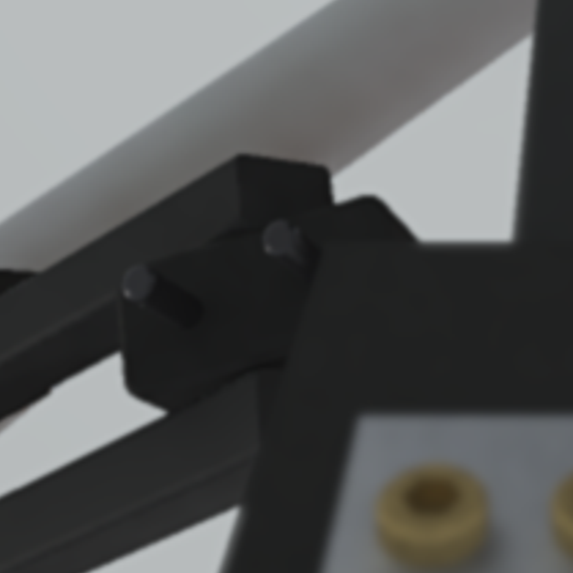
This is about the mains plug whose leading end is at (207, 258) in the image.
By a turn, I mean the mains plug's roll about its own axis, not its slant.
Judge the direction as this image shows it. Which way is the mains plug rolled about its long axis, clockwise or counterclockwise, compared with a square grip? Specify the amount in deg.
Counterclockwise, 2°
